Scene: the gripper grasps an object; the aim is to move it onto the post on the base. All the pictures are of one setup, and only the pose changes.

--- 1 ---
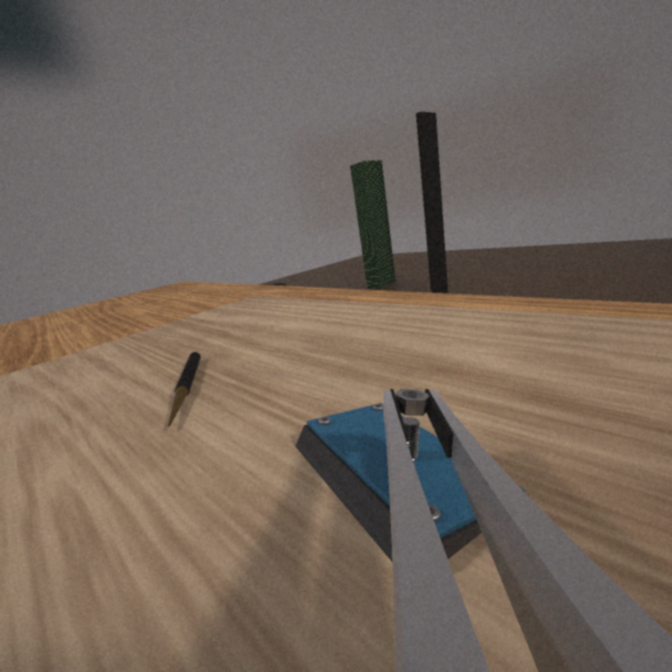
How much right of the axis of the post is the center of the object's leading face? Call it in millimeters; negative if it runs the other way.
-0.1

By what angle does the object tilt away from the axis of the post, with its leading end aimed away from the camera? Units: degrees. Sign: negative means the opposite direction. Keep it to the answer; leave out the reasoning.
-2

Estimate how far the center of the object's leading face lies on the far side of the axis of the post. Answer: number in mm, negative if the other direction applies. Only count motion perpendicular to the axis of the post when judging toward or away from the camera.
-5.3

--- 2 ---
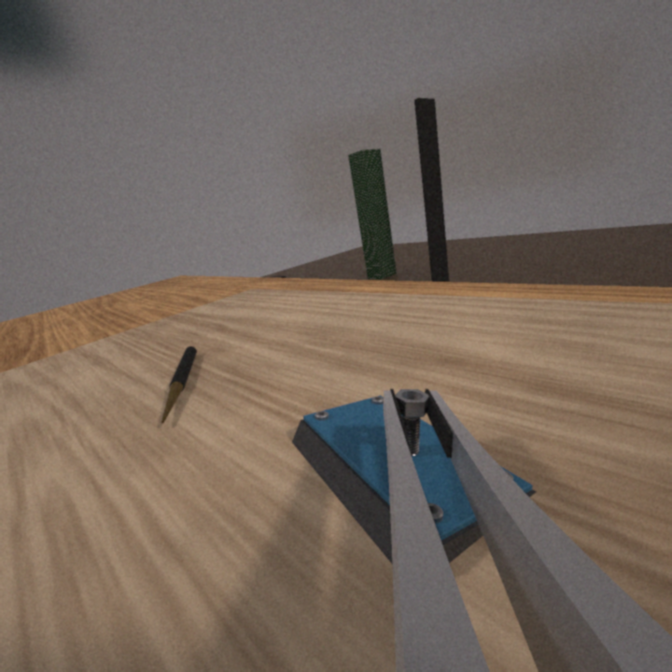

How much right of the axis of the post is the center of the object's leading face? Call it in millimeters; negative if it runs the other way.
0.0

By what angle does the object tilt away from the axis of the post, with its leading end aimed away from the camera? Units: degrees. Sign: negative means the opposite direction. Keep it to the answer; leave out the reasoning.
0

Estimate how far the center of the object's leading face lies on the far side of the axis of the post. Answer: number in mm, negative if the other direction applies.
0.0

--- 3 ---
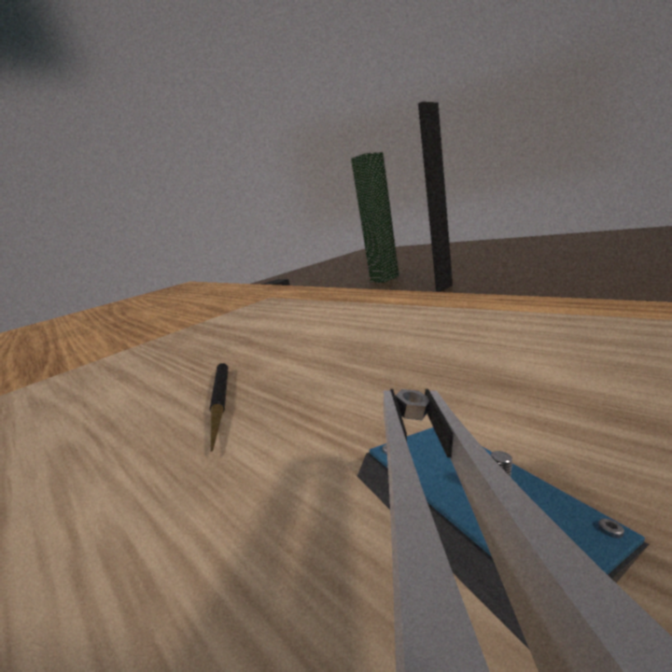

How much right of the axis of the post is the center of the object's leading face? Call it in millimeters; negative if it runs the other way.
-27.2

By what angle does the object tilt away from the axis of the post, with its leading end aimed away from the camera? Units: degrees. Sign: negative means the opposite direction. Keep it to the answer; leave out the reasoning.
3

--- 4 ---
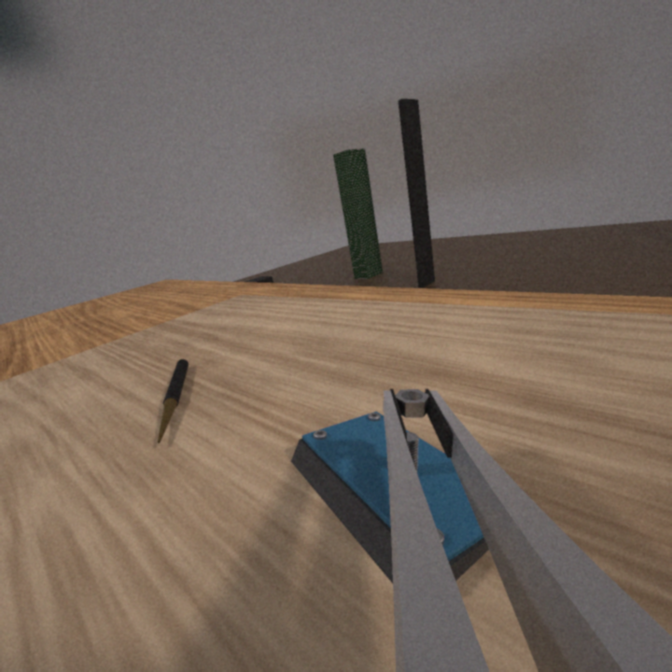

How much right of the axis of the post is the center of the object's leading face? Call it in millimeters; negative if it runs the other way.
0.4

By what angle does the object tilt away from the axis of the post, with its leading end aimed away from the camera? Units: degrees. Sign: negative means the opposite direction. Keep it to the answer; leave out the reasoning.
1

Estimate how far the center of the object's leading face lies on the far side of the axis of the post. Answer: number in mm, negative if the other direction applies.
-1.1

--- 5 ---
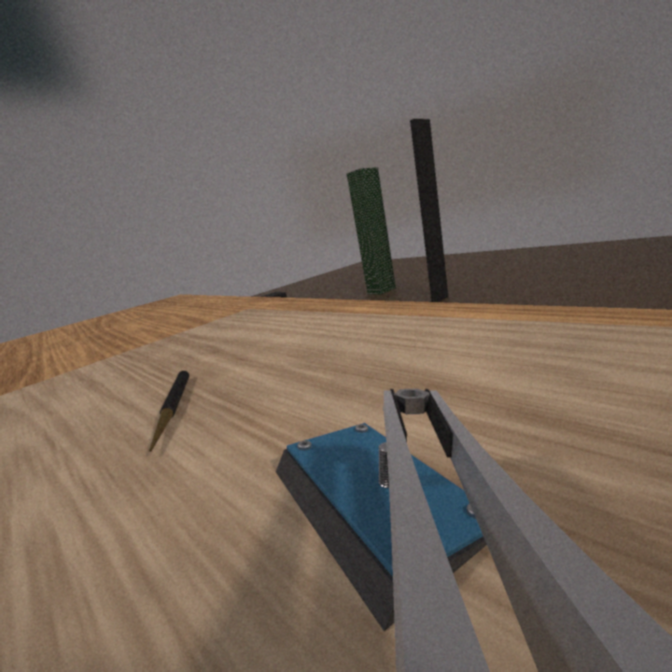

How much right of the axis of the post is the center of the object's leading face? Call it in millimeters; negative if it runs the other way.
7.3

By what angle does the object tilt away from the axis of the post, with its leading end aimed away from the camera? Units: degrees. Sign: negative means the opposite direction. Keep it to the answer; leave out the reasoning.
-3

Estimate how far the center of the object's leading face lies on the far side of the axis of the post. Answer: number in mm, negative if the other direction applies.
1.5

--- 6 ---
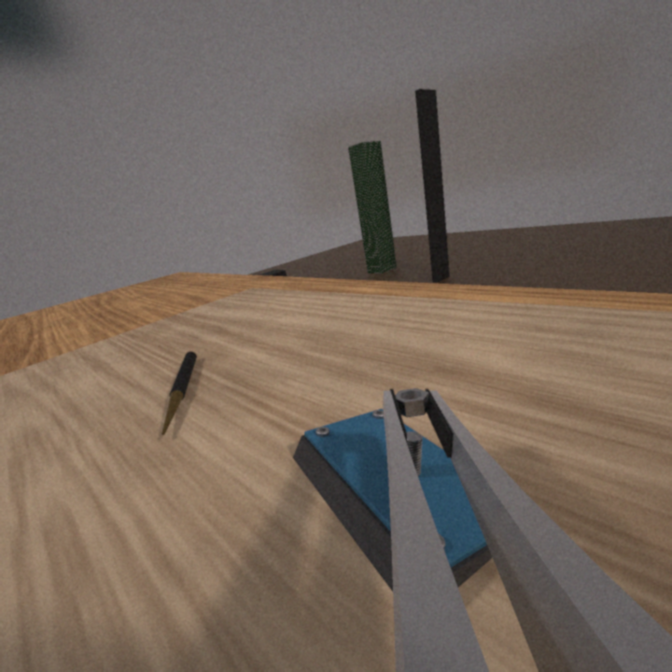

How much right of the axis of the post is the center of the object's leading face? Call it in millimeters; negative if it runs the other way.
-0.4

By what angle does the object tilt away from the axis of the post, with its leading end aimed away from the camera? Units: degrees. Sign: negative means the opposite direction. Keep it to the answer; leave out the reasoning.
-1

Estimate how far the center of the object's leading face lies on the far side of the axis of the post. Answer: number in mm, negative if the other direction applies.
2.4

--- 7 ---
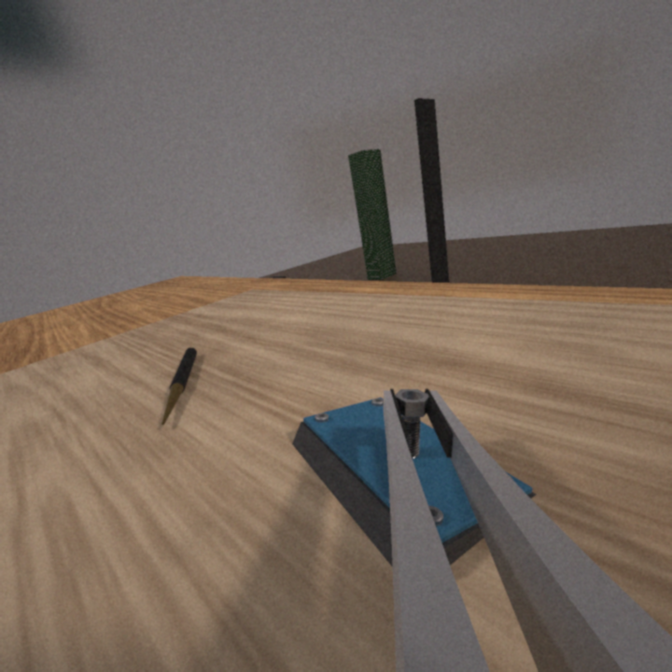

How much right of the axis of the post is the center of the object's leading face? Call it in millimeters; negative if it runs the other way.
0.0

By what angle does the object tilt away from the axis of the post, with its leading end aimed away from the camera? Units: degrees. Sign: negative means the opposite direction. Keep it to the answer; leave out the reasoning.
0

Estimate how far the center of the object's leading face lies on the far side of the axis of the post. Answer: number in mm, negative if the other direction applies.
0.0

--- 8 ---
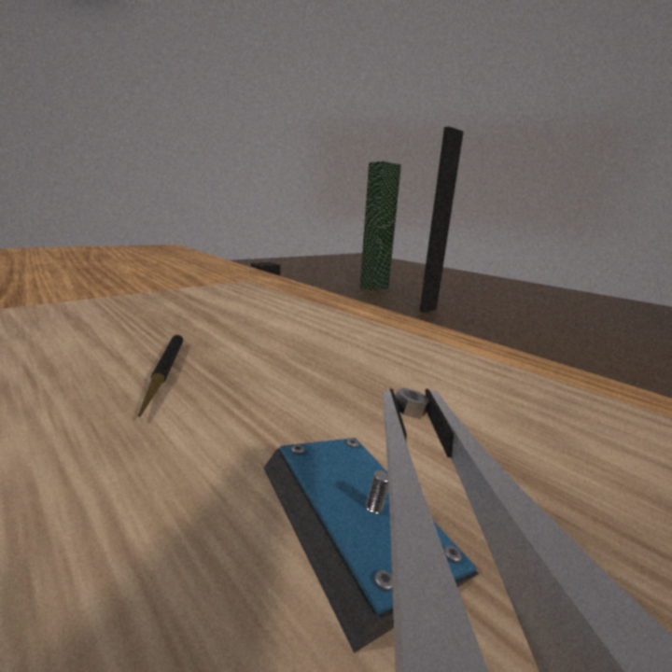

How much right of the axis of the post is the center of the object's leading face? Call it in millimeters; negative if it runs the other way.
2.0

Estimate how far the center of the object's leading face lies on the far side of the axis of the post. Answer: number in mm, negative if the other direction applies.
-1.3
